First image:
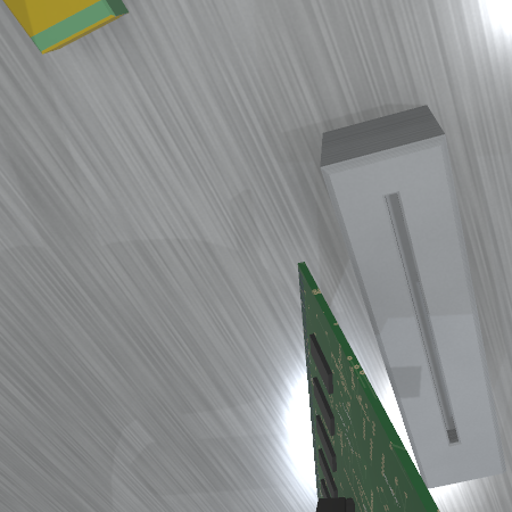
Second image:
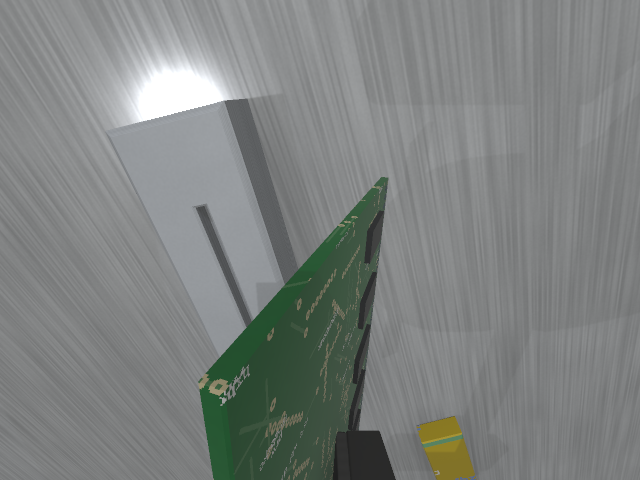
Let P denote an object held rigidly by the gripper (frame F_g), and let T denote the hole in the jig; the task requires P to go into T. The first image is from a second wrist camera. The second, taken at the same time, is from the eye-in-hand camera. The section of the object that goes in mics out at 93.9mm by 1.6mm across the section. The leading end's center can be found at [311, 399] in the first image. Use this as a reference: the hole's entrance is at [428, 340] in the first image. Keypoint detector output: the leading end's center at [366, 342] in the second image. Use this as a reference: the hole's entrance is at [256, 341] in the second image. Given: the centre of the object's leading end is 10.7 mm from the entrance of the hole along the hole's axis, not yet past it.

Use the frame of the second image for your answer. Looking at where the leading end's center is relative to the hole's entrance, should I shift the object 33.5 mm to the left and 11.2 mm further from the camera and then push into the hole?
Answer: Not yet. Tilt the object's back end 20° to the right and 3° further from the camera, pivoting on its leading end. Turn it 14° anticlockwise, as seen from its back end. Then make that move, and guide it straight in.
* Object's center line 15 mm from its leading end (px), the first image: [329, 444]
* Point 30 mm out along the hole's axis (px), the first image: [448, 425]
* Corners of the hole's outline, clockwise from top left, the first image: [386, 201], [398, 198], [458, 441], [449, 443]
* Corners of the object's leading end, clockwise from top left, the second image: [380, 187], [387, 187], [356, 448], [352, 446]
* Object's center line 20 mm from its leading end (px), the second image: [349, 399]
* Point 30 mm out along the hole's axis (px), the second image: [233, 432]
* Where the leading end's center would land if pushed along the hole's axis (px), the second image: [361, 317]
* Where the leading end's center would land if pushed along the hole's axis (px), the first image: [313, 371]
